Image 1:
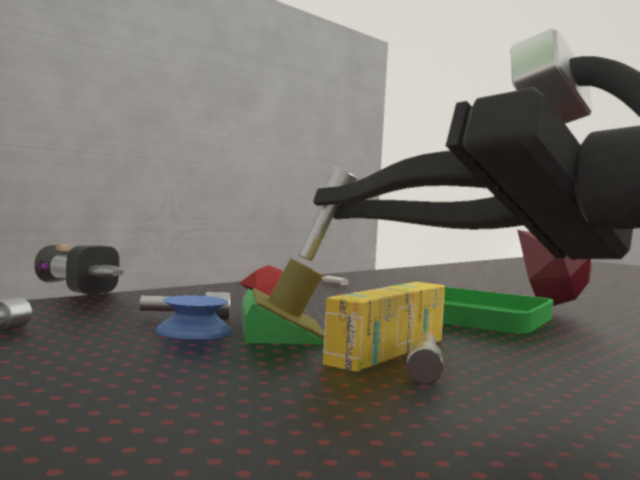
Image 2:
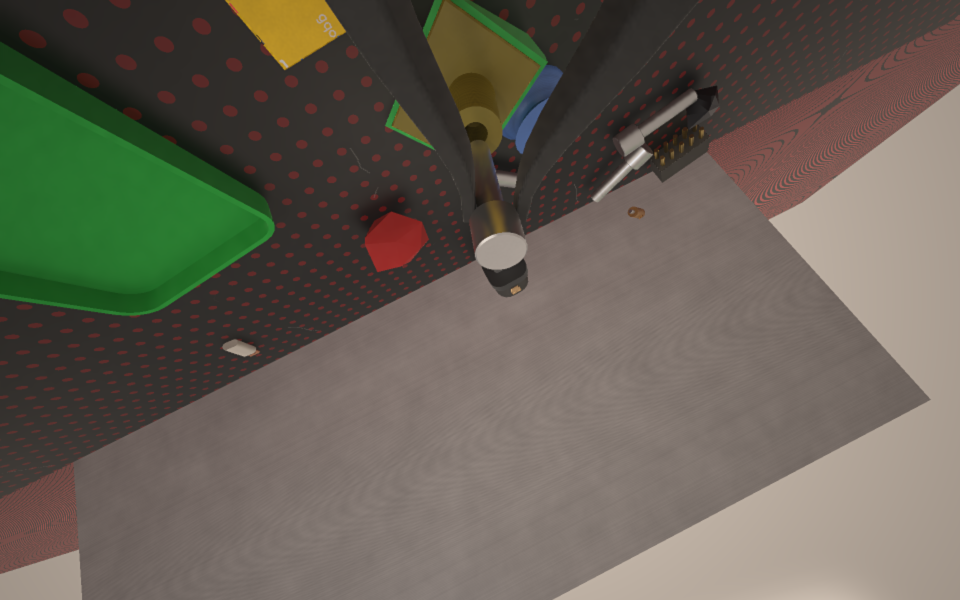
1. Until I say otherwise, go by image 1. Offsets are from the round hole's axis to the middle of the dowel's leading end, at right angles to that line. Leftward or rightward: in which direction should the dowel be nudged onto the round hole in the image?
Rightward
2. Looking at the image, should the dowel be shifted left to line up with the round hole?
No
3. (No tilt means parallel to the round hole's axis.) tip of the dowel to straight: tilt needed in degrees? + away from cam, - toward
-2°
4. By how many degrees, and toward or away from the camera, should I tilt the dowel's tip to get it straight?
2 degrees, toward the camera.
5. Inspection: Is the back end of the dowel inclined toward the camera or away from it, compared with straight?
The back end is inclined 2° toward the camera.
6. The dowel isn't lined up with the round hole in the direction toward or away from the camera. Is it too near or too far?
Too far
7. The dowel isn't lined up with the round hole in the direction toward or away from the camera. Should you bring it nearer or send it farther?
Nearer
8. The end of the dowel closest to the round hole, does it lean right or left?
It leans right.
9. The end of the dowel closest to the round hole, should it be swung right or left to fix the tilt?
It should be swung left.
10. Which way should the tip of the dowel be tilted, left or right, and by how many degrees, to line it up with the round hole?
Left, 3 degrees
